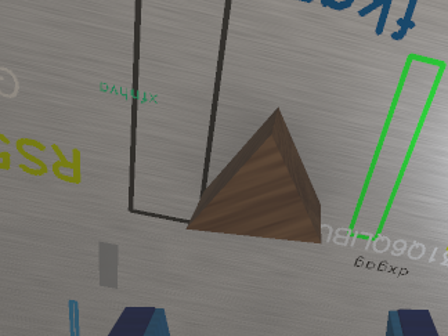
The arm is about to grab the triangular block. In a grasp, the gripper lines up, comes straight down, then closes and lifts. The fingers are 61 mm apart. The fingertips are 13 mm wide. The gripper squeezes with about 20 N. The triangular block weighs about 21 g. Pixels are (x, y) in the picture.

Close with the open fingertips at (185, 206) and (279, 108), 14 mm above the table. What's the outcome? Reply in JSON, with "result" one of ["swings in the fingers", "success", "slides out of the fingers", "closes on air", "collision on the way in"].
{"result": "success"}
